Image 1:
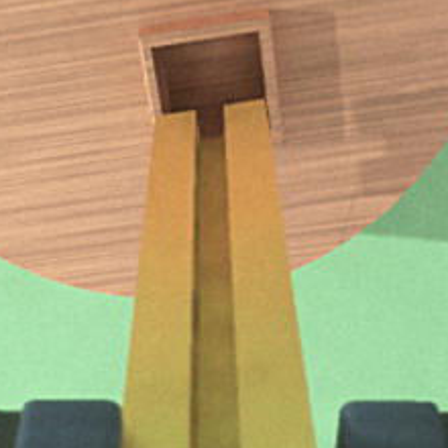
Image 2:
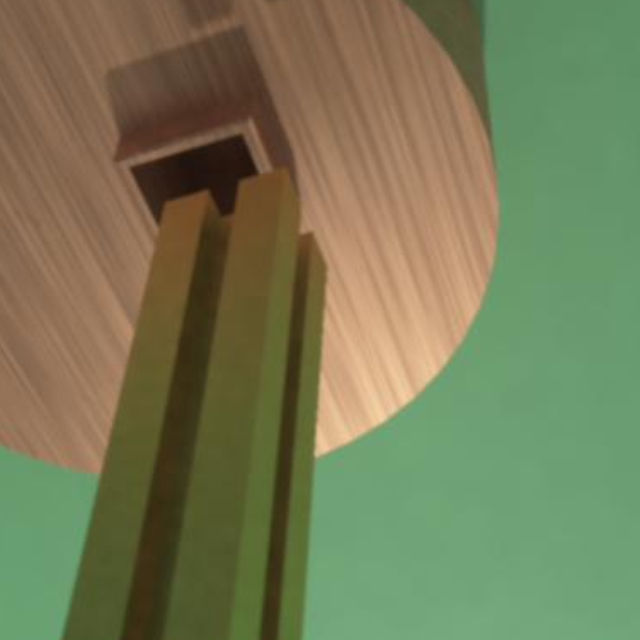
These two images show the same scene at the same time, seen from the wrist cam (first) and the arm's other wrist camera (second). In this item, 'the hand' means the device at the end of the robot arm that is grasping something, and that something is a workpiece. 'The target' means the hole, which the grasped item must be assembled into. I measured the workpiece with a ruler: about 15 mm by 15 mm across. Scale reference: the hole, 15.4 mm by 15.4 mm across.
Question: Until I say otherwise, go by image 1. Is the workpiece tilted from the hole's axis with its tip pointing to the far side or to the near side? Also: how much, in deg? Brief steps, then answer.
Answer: Tip at (218, 161)
50 mm back along its center line: (223, 329)
If it were straight, that would be at (223, 329)
The difference has a component of 0.0 px to the far side
At about 8.73 px/mm, that's 0.0 / 8.73 = 0.0 mm
Its back end leans asin(0.0 / 50) = 0° that way
Answer: 0 degrees

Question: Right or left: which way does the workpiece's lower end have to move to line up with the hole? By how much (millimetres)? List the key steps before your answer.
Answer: Tip at (218, 161), hole at (212, 94)
Gap along the axis ≈ 10.0 mm
Pushed straight in, it lands at (217, 137)
Its miss has a component of 3.4 px right
Scale that way ≈ 6.92 px/mm
Offset = 3.4 / 6.92 = 0.5 mm
Answer: Left, 0.5 mm

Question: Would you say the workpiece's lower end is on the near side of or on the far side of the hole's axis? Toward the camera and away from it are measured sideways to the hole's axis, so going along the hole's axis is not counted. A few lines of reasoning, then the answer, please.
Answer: Image 1: tip at (218, 161), hole at (212, 94)
Image 2: tip at (246, 234), hole at (206, 199)
Let g be the gap along the axis, d the offset away from image 1's camera, and s the offset to the right in image 1
s ≈ 0.5 mm
In image 1 it looks 8.8 mm out along the axis: 0.28 g + 0.96 d = 8.8
In image 2 it looks 3.3 mm out along the axis: 0.57 g - 0.33 d - 0.75 s = 3.3
Solving: g = 10.1 mm, d = 6.2 mm
Answer: Far side
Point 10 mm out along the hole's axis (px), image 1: (213, 116)
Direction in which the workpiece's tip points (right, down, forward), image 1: [0.00, -0.57, 0.82]
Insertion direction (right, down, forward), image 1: [0.00, -0.57, 0.82]
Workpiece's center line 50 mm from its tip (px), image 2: (198, 560)
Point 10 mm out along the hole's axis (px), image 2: (197, 245)
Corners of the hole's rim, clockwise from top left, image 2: (128, 167), (242, 132), (283, 230), (173, 259)
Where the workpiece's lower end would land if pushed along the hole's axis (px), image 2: (253, 187)
